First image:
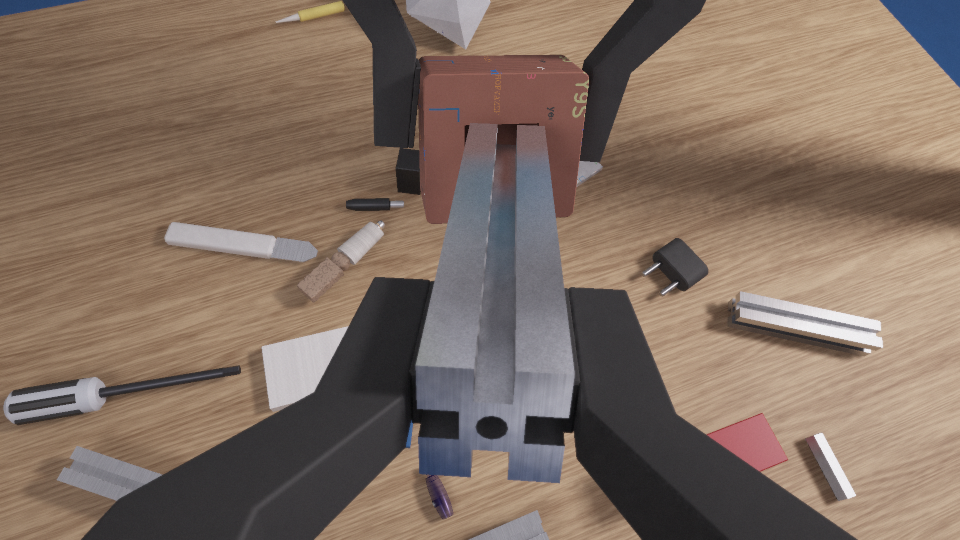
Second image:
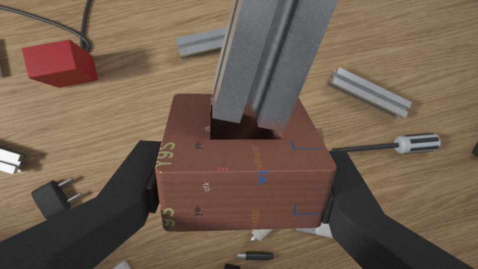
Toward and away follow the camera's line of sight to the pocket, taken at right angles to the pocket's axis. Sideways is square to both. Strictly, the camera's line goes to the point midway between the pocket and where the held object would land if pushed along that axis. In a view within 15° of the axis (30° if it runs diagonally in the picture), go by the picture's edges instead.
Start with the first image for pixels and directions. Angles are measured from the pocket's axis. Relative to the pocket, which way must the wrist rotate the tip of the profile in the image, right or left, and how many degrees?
Left, 11 degrees
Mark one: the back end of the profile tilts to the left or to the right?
left
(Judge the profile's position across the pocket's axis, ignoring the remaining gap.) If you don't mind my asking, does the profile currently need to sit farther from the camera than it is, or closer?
farther
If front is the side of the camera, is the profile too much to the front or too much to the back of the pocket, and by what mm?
Too much to the front, 2.0 mm.
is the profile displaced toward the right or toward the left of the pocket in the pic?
toward the right
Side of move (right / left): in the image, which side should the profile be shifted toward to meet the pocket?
Left
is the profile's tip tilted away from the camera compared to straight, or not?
yes
